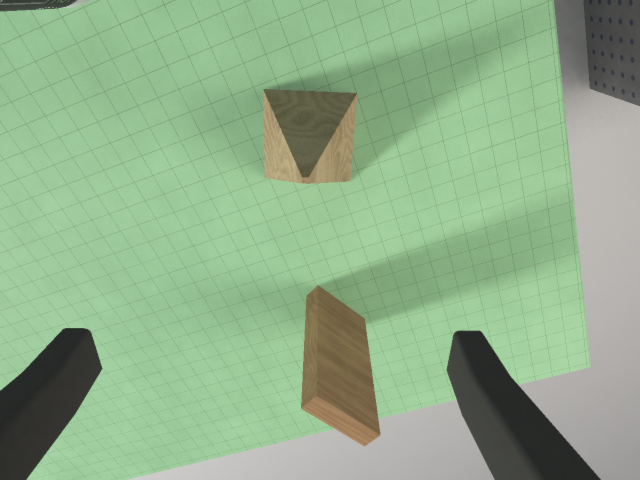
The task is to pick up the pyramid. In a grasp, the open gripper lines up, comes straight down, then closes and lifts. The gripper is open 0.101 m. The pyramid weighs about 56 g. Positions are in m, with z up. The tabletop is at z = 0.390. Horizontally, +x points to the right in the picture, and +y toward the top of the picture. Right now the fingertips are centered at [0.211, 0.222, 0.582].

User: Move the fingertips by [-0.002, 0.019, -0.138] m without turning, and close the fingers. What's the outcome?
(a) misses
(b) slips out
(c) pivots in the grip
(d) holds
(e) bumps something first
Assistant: d
